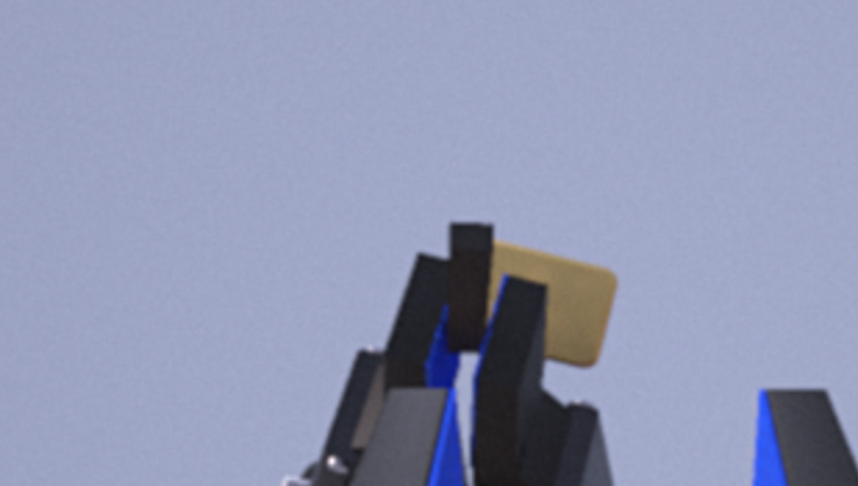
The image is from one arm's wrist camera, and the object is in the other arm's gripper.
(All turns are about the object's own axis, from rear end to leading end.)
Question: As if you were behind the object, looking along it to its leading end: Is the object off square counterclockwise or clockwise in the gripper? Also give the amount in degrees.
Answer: Clockwise, 14°
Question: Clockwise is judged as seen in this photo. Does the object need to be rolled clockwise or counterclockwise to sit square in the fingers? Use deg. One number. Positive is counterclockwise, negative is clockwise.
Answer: -14
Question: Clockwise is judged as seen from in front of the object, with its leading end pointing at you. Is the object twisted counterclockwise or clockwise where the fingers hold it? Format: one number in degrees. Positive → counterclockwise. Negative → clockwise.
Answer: 14
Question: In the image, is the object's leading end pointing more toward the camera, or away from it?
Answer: Toward
